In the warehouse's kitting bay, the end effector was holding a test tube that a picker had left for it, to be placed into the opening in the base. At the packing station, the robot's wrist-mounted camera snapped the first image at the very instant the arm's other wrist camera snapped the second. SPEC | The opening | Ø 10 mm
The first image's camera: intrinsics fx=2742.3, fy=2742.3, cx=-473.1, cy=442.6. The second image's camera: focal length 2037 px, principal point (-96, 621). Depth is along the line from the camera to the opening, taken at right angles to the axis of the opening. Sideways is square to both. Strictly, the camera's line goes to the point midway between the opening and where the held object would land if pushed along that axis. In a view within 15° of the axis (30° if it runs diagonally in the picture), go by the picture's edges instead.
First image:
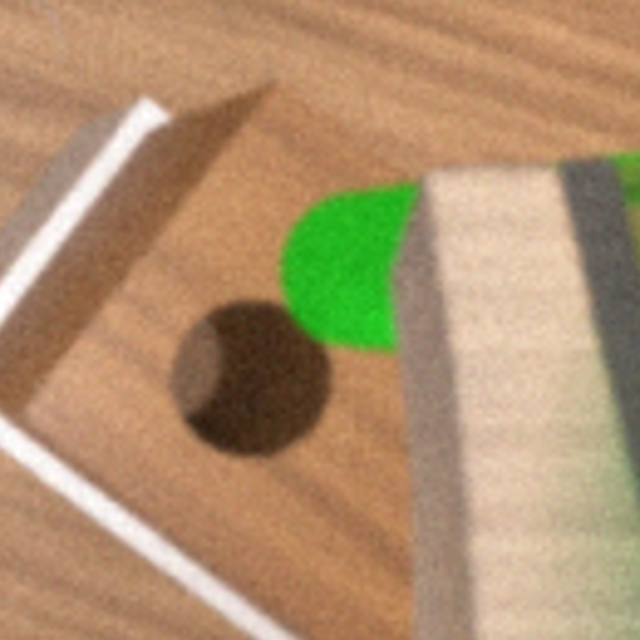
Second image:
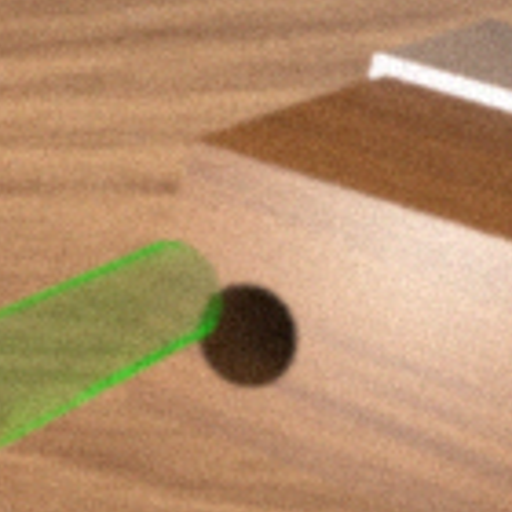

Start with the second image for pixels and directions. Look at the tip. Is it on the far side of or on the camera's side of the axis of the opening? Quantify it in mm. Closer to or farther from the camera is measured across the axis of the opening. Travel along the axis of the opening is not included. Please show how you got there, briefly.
Tip at (177, 291), opening at (247, 336)
Gap along the axis ≈ 16.0 mm
Pushed straight in, it lands at (248, 257)
Its miss has a component of 36.8 px towards the camera
Scale that way ≈ 10.09 px/mm
Offset = 36.8 / 10.09 = 3.6 mm
Answer: 3.6 mm to the camera's side

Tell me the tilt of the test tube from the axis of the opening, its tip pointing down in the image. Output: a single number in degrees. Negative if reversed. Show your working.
Tip at (177, 291)
20 mm back along its center line: (71, 342)
If it were straight, that would be at (71, 342)
The difference has a component of 0.0 px up in the image
At about 12.95 px/mm, that's 0.0 / 12.95 = 0.0 mm
Its back end leans asin(0.0 / 20) = 0° that way
Answer: 0
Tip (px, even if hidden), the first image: (356, 269)
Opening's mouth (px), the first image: (251, 379)
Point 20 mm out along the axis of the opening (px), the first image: (319, 392)
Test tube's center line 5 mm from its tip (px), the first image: (377, 269)
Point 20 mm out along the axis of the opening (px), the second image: (157, 386)
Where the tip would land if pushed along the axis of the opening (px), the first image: (298, 270)
